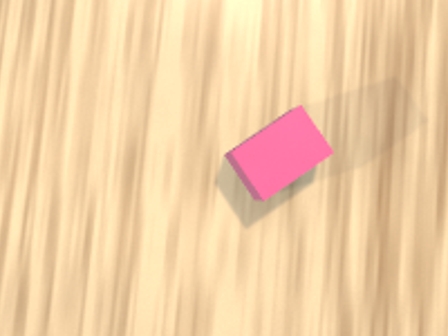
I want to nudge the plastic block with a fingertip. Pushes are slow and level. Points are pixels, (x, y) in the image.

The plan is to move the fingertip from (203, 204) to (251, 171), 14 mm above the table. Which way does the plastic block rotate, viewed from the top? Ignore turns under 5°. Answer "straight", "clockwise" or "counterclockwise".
straight
